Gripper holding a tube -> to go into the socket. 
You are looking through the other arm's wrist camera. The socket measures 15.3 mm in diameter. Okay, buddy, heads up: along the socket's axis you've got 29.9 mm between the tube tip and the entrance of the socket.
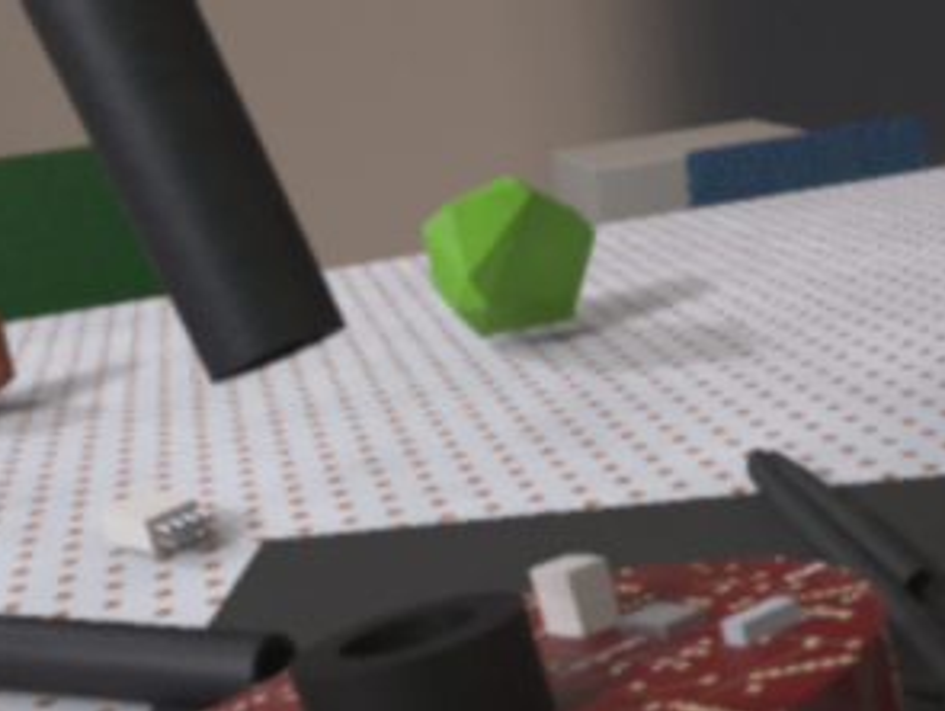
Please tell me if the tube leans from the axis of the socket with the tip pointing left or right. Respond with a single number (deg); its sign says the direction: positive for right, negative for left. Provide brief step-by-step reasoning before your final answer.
Tip at (280, 354)
30 mm back along its center line: (130, 45)
If it were straight, that would be at (170, 25)
The difference has a component of 44.5 px left
At about 10.98 px/mm, that's 44.5 / 10.98 = 4.1 mm
Its back end leans asin(4.1 / 30) = 8° that way, so its tip points right
=> 8
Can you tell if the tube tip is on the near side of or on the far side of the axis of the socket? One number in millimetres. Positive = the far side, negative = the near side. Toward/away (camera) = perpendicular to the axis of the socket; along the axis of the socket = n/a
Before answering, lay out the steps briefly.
Tip at (280, 354), socket at (406, 632)
Gap along the axis ≈ 29.9 mm
Pushed straight in, it lands at (374, 635)
Its miss has a component of 5.9 px to the far side
Scale that way ≈ 1.92 px/mm
Offset = 5.9 / 1.92 = 3.1 mm
=> 3.1
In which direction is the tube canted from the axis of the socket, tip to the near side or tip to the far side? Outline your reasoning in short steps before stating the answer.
If it were straight, the tube would be seen about 90° from end-on
It's seen about 95° from end-on
Its back end leans 95 - 90 = 5° to the far side, so its tip points to the near side
=> near side
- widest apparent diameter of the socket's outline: 145 px
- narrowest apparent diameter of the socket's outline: 30 px
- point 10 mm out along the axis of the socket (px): (377, 541)
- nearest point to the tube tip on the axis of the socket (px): (313, 345)
